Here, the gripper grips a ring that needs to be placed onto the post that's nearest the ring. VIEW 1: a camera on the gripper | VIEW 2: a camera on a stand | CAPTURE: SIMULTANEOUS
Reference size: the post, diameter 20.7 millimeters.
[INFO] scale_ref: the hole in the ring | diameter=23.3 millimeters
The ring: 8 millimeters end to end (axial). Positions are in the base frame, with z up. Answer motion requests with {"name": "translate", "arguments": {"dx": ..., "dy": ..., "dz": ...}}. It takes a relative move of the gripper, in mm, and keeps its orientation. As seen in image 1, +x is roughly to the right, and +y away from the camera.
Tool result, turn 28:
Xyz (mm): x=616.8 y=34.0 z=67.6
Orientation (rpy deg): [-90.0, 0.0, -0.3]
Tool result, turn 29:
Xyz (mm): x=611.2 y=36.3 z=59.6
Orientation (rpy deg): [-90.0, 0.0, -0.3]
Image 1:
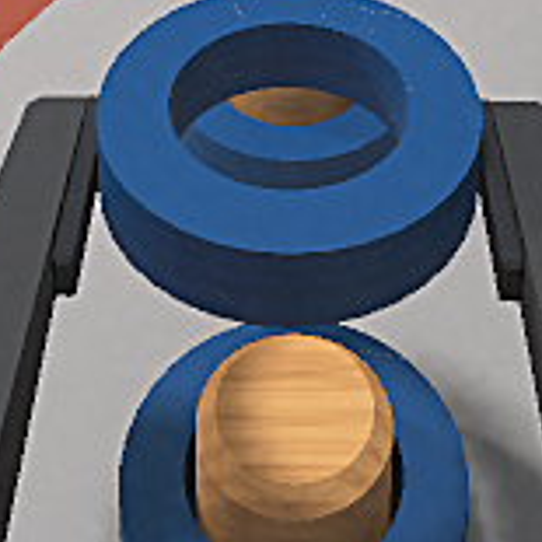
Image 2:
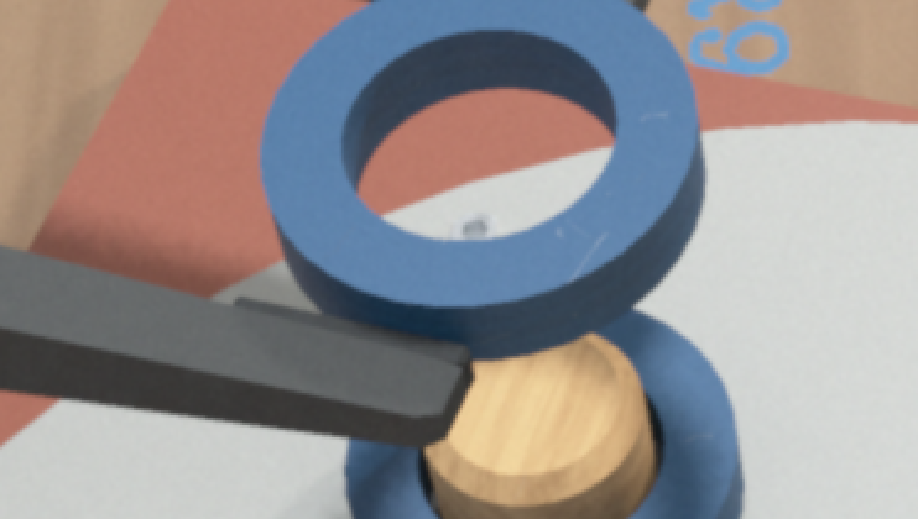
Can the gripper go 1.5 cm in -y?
{"name": "translate", "arguments": {"dx": 0.0, "dy": -15.0, "dz": 0.0}}
